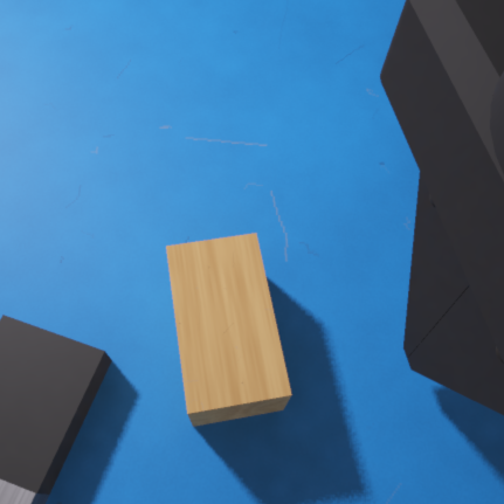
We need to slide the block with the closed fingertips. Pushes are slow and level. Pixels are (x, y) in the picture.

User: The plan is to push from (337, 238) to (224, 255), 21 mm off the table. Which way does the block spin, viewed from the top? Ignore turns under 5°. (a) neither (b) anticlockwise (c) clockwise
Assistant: b
